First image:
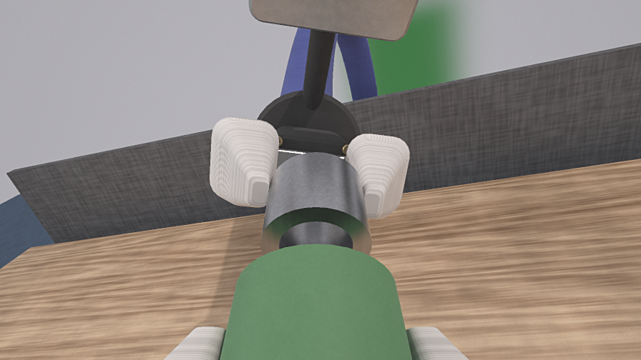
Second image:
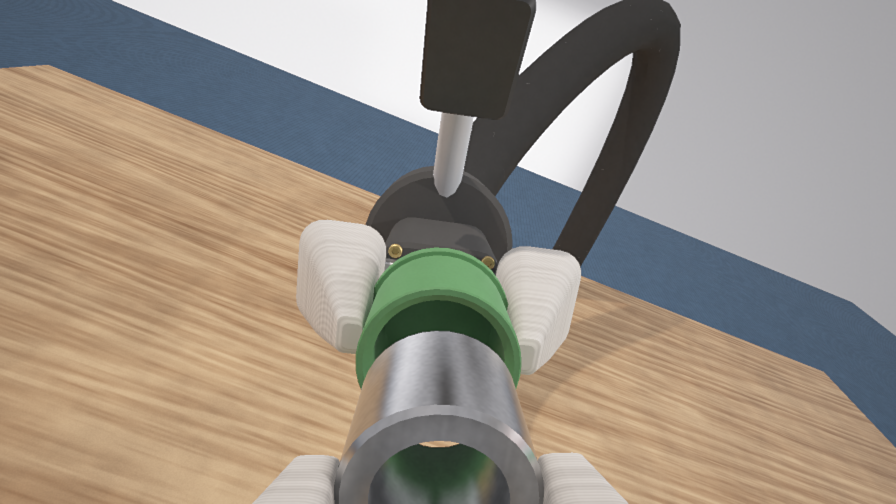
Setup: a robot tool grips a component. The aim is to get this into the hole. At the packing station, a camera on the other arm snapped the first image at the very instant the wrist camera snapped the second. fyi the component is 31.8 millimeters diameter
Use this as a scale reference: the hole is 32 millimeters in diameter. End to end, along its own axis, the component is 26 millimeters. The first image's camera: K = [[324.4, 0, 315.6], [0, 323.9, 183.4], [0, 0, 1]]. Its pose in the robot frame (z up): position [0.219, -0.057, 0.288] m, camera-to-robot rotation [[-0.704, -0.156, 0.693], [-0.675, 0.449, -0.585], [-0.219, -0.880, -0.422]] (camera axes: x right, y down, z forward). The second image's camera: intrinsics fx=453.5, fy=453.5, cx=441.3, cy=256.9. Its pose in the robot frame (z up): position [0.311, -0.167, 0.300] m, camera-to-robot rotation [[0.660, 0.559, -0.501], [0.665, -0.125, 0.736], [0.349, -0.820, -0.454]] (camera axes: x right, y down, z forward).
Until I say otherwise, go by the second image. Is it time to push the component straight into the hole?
Yes. It's lined up and straight, so push it straight in.
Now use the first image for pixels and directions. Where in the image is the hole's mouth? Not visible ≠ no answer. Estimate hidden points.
(316, 294)
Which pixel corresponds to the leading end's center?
(316, 247)
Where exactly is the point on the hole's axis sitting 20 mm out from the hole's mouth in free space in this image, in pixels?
(316, 234)
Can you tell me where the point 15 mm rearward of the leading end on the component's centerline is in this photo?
(316, 210)
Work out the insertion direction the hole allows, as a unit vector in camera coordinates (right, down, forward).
[0.00, 0.63, -0.77]
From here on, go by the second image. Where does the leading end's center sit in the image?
(438, 402)
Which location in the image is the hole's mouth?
(438, 366)
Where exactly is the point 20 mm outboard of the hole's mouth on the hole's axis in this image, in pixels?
(438, 417)
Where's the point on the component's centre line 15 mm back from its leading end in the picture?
(438, 452)
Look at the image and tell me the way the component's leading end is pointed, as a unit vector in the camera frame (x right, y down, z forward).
[-0.01, -0.26, 0.97]
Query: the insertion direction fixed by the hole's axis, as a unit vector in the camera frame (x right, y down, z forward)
[-0.01, -0.26, 0.97]
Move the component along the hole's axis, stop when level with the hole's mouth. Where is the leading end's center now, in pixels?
(438, 366)
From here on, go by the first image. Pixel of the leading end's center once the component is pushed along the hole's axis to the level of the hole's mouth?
(316, 294)
